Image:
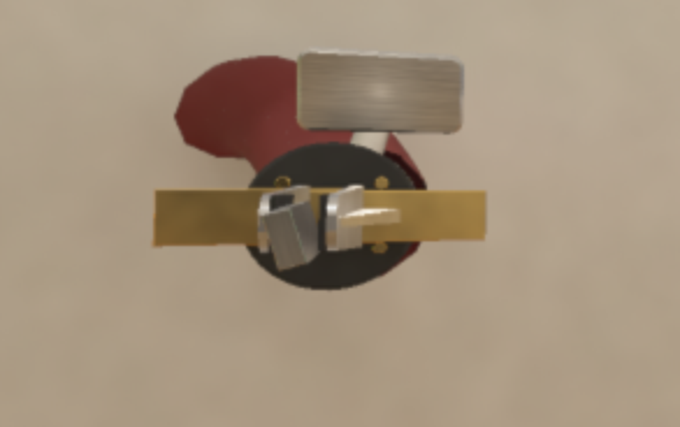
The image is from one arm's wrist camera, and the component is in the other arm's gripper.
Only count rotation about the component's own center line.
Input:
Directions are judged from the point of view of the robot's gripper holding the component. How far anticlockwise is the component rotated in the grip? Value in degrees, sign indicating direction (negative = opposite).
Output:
-15.8

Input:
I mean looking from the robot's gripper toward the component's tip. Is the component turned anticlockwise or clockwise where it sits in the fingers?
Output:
Clockwise
